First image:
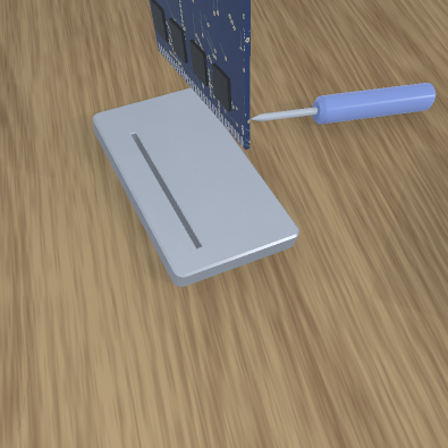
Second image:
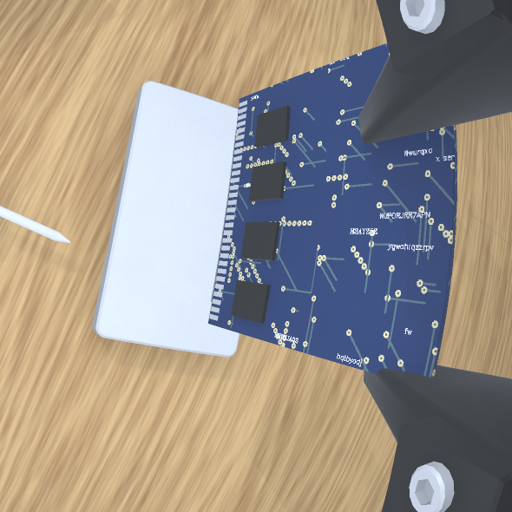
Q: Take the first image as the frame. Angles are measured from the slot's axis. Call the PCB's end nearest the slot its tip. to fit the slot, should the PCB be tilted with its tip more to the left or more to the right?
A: left

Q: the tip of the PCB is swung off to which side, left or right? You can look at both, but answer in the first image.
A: right

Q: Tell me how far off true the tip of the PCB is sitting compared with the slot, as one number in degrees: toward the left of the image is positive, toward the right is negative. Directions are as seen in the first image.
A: -12°

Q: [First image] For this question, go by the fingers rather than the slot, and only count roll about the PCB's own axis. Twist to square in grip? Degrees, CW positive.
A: -11°

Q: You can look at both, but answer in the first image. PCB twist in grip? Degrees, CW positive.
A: +11°

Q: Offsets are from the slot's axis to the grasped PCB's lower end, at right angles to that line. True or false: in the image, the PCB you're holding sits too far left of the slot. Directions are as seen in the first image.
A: False

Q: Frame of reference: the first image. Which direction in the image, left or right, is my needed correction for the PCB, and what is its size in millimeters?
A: Left, 10 mm

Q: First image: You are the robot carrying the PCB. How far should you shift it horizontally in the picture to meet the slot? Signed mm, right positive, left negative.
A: -10 mm

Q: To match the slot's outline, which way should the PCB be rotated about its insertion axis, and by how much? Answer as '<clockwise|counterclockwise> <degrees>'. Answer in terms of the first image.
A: clockwise 2

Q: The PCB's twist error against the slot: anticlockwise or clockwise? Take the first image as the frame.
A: The twist error is anticlockwise.

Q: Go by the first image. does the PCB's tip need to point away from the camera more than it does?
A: no

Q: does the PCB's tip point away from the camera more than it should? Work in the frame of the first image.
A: yes

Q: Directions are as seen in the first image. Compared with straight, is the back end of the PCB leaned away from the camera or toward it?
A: Toward the camera

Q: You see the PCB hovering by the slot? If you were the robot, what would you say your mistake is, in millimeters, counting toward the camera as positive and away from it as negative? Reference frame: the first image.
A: -14 mm
